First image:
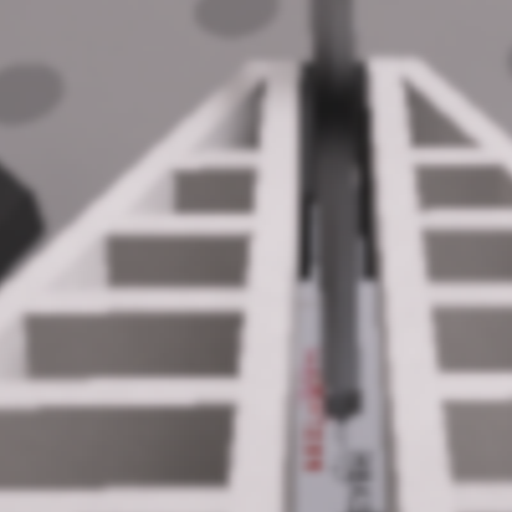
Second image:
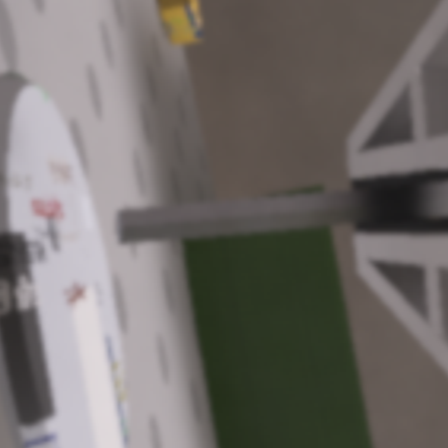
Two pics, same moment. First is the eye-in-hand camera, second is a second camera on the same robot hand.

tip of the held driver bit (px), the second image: (116, 227)
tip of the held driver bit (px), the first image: (340, 381)
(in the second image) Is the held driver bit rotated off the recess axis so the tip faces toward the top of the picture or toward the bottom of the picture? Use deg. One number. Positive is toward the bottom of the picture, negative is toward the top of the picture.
-6
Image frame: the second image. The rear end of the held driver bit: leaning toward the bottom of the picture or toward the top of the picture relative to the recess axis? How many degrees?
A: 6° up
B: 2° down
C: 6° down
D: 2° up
C
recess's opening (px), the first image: (340, 403)
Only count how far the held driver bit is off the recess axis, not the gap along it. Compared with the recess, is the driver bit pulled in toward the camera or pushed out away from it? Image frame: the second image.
Pulled in
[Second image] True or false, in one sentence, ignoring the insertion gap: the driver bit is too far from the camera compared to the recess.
False, it is not too far from the camera.
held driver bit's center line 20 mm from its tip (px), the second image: (316, 209)
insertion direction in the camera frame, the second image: [-0.98, 0.19, 0.05]
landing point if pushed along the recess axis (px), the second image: (48, 240)
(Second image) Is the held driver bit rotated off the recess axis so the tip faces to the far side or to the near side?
near side
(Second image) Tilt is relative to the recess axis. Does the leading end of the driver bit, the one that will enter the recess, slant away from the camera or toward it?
toward
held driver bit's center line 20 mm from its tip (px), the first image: (336, 193)
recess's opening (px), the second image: (53, 230)
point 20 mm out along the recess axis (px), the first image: (312, 258)
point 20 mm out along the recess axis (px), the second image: (248, 194)
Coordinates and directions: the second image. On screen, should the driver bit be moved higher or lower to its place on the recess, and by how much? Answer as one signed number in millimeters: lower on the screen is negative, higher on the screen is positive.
+0.8 mm
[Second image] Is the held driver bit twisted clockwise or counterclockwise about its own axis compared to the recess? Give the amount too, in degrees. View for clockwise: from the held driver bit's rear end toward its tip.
Hard to tell from this view: somewhere between 7° clockwise and 28° counterclockwise. A closer look or another angle would help.
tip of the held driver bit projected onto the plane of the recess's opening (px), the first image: (349, 428)
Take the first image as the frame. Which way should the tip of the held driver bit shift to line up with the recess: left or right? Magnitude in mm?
0.4 mm left
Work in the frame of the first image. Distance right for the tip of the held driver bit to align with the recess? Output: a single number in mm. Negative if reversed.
-0.4
